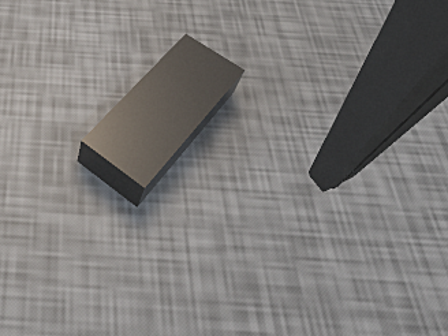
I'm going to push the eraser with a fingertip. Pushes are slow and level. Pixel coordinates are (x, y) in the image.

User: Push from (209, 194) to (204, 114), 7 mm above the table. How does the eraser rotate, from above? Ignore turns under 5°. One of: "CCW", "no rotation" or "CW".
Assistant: CCW
